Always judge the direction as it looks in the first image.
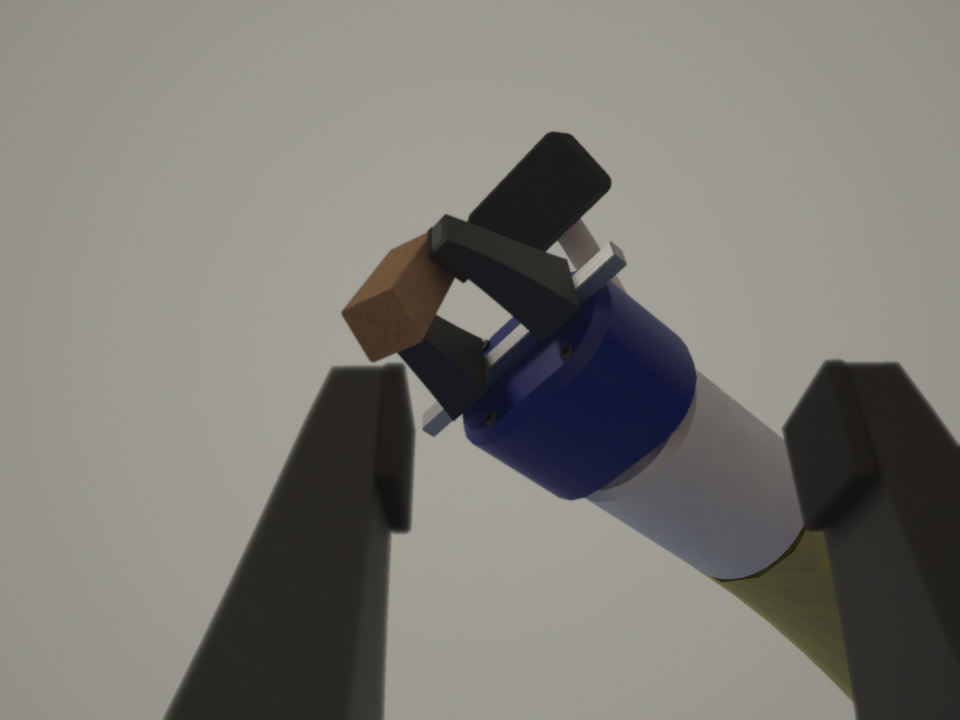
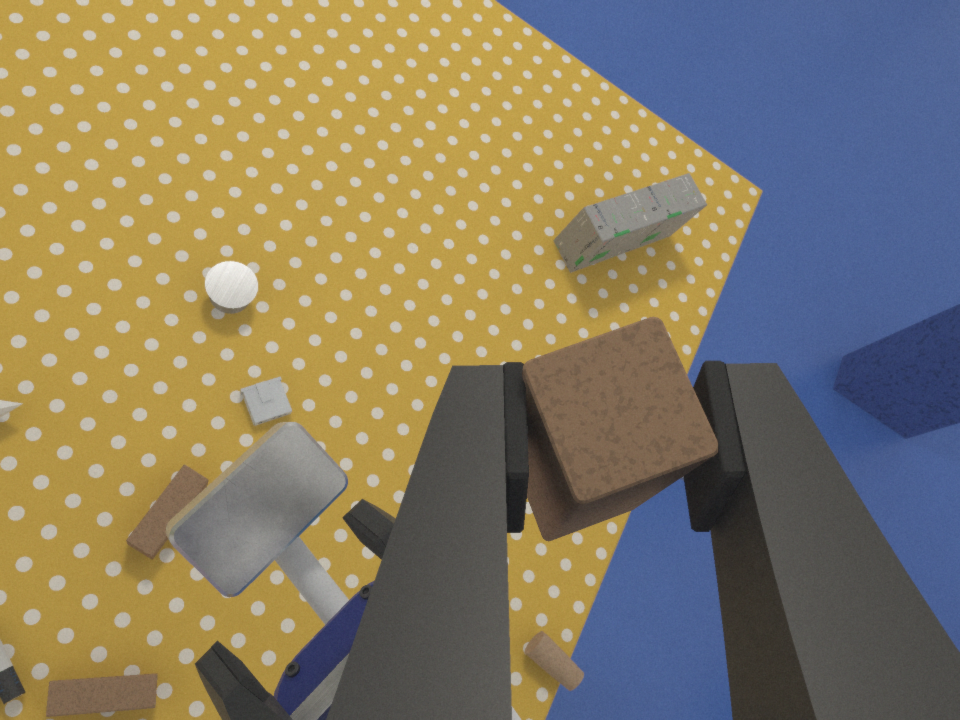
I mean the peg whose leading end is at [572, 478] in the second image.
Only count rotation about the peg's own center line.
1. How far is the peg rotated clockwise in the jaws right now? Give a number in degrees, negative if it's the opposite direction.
+20
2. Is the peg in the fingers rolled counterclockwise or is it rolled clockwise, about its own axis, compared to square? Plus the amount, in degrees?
clockwise, 20°
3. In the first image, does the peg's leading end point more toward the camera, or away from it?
toward
